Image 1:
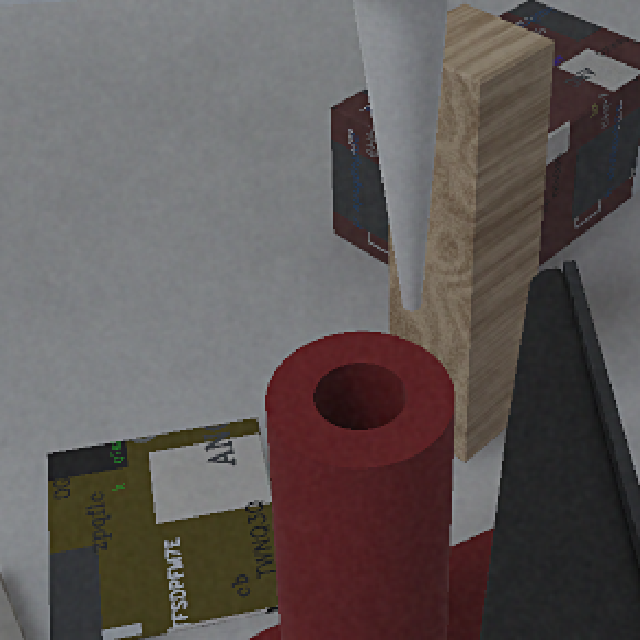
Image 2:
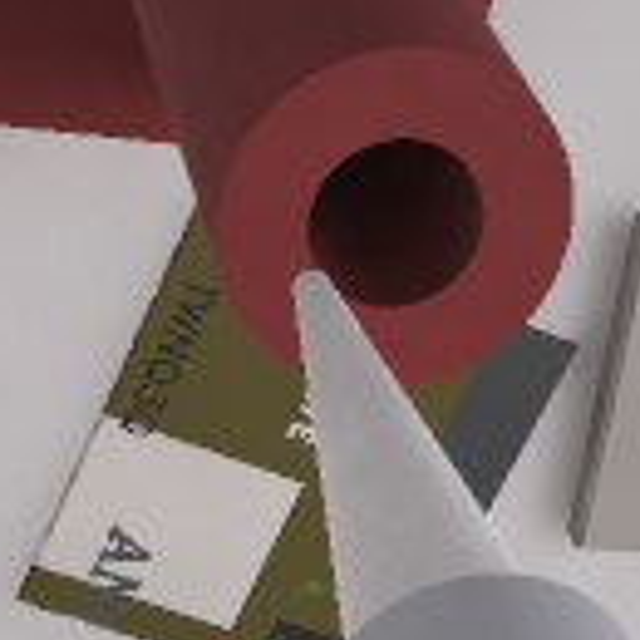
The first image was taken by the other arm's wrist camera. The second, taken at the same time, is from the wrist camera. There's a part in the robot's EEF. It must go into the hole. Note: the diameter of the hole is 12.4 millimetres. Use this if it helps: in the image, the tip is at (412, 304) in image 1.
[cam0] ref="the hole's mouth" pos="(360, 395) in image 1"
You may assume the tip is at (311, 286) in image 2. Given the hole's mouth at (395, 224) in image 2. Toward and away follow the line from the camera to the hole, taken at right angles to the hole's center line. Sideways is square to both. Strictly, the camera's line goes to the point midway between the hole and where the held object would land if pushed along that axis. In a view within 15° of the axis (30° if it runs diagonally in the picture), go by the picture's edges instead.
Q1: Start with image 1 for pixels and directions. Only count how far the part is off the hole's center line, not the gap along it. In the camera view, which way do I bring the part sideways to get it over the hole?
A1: To the left
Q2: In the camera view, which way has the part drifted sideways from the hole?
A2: To the right
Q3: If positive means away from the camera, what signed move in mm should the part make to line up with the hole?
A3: -3.9 mm
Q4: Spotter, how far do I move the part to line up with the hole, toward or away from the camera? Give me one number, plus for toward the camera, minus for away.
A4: +3.9 mm
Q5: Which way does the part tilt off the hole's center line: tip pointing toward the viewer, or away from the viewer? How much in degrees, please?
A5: 2° toward
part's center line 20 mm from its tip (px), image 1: (407, 177)
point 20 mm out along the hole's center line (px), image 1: (358, 277)
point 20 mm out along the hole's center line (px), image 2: (451, 343)
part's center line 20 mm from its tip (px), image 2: (366, 431)
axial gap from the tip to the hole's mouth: 12.2 mm
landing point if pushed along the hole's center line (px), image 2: (284, 217)
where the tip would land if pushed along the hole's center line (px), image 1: (411, 374)
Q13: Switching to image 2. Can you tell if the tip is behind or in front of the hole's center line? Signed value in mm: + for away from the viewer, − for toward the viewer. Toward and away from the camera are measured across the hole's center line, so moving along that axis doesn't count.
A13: -4.0
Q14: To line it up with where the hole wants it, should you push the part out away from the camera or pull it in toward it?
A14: Push out
